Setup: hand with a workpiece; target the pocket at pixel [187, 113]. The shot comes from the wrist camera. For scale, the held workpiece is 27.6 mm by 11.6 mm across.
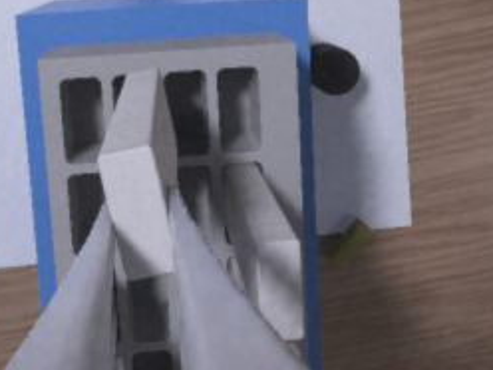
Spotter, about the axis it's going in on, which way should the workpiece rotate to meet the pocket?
Clockwise

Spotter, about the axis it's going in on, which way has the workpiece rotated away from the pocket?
Counterclockwise

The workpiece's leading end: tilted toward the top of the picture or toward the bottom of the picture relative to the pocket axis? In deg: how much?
up, 1°

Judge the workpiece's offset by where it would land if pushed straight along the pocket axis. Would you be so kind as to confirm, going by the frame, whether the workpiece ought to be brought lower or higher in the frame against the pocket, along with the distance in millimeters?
Lower, 3.4 mm

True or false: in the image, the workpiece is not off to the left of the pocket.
False

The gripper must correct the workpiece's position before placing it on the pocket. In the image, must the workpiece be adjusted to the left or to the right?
To the right
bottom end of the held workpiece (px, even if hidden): [151, 109]
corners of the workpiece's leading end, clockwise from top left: [127, 75], [158, 68], [175, 143], [144, 150]
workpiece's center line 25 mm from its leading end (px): [149, 130]
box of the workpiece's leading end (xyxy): [127, 68, 175, 150]

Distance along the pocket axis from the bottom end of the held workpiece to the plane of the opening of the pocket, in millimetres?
Unclear from nearly end-on: probably 0 to 12 mm. A look from the side would help.
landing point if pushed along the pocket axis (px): [151, 104]
